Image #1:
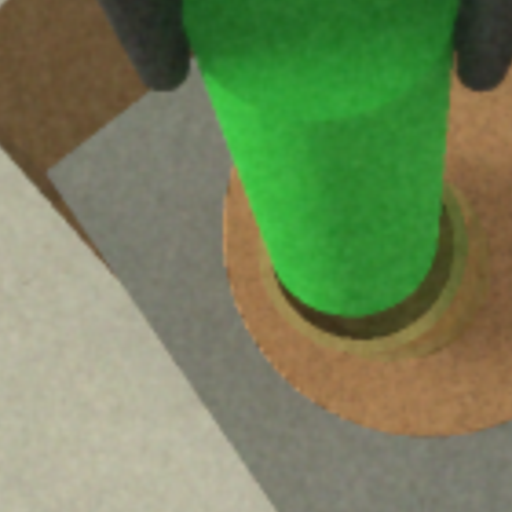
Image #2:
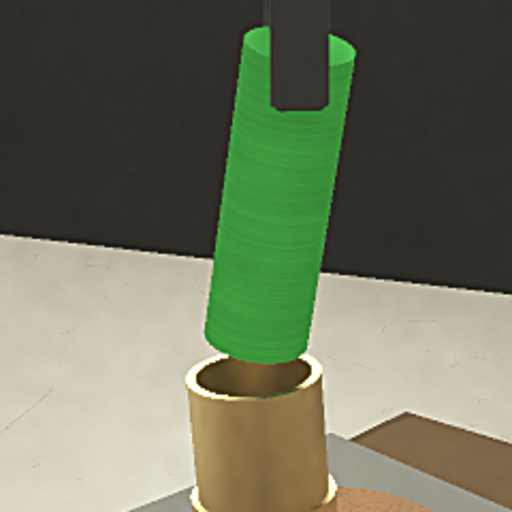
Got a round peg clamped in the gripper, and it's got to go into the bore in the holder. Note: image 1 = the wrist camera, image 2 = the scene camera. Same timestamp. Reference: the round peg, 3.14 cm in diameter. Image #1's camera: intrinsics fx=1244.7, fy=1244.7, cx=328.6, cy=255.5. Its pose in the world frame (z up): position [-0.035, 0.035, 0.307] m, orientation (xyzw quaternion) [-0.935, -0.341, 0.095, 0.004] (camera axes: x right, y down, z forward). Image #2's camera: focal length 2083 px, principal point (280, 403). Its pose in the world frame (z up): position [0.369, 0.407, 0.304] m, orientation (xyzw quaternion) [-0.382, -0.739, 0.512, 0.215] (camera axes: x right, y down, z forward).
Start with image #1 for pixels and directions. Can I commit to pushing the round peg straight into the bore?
Not yet. Tilt the round peg's back end 7° left and 12° toward the bottom of the picture, pivoting on its tip. Move the round peg 2 mm toward the bottom of the picture. Then push it straight in.
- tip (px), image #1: (352, 232)
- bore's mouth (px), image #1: (361, 246)
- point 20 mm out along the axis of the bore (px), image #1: (344, 237)
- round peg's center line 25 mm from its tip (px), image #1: (346, 188)
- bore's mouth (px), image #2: (253, 373)
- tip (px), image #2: (256, 338)
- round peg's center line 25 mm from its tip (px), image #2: (267, 263)
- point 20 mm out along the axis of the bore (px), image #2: (248, 311)
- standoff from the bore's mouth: 11 mm
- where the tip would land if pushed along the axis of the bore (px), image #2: (258, 373)
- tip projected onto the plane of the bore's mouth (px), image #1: (361, 238)
